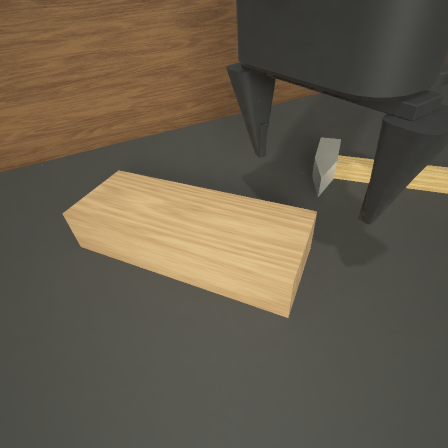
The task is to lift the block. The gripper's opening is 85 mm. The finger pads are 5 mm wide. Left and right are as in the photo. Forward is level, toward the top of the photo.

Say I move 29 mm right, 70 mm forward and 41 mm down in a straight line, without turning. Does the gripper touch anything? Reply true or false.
false
